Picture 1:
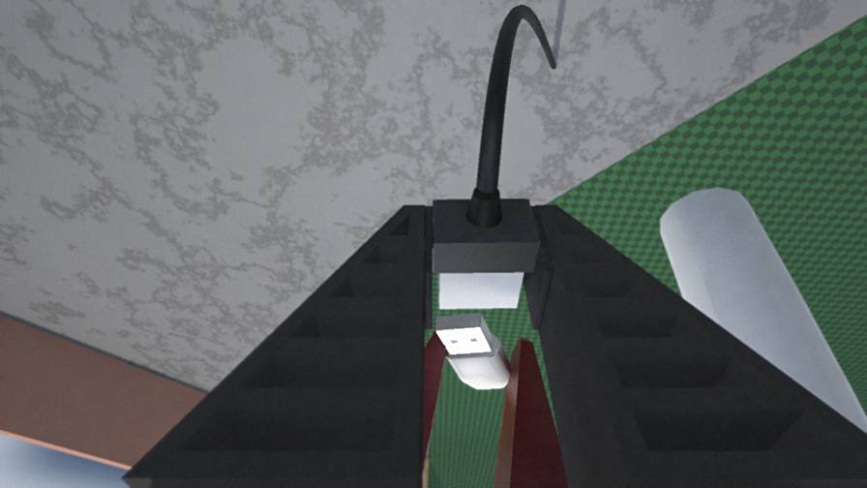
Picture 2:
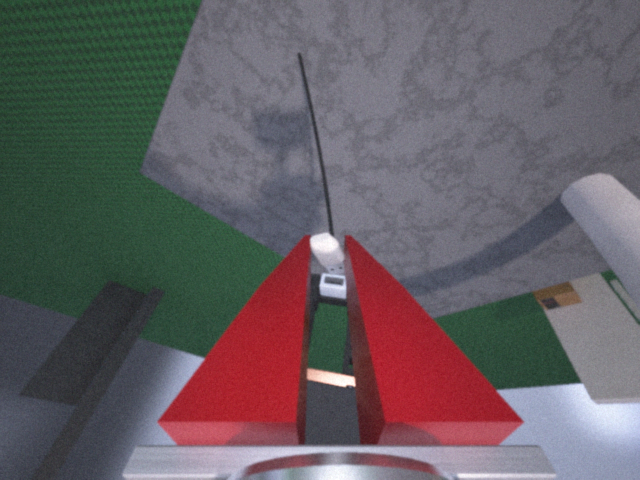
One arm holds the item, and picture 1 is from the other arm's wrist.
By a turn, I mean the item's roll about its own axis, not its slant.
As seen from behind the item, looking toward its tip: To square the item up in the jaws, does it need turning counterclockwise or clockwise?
Counterclockwise
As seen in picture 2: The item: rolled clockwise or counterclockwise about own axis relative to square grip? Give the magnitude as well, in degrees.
4° clockwise
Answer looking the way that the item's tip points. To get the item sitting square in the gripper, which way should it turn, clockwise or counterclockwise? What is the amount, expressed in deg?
4° counterclockwise
